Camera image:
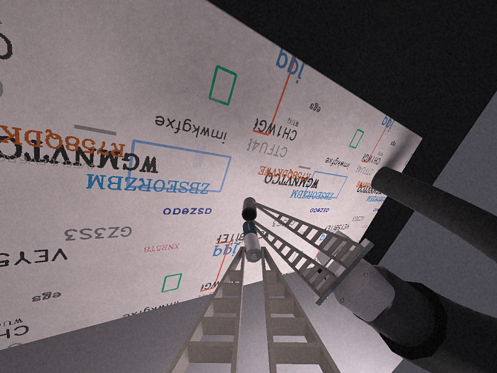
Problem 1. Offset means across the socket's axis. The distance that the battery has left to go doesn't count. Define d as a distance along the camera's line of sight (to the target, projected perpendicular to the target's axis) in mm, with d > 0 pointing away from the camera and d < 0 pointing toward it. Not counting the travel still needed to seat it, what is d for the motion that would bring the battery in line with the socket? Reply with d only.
-2.2

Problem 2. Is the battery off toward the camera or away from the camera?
away from the camera

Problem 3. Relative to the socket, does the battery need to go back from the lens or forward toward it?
Forward toward the lens, 2.2 mm.

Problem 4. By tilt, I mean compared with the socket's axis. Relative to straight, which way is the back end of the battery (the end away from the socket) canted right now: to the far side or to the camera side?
Far side

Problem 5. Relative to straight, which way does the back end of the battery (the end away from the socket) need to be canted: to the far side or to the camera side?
Camera side

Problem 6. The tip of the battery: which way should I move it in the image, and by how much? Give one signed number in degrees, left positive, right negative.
-5°

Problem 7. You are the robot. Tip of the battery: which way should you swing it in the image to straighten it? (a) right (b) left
a
